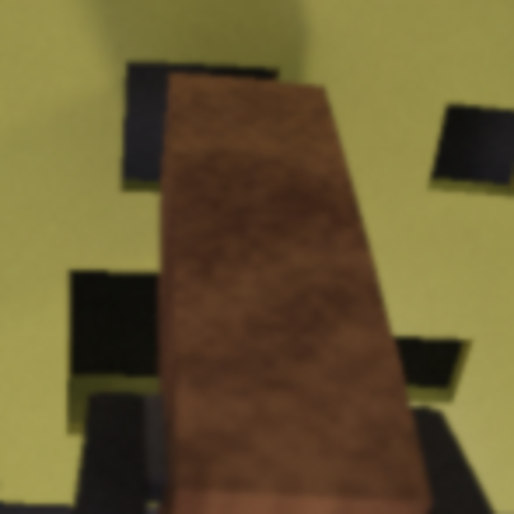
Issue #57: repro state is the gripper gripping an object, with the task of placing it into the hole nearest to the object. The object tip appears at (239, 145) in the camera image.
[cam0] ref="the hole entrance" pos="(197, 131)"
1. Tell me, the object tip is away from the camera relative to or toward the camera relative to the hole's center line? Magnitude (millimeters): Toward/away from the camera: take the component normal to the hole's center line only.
away, 1.5 mm
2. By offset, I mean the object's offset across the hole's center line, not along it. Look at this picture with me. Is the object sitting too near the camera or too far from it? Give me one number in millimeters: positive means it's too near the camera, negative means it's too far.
-1.5 mm
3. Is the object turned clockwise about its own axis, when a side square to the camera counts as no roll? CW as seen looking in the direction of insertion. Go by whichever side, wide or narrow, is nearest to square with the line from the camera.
yes
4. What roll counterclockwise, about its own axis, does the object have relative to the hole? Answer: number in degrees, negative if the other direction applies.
-1
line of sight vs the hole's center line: 28 degrees
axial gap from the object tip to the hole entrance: 4.0 mm
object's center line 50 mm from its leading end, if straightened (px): (281, 362)
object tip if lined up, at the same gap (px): (199, 143)
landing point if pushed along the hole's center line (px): (237, 133)
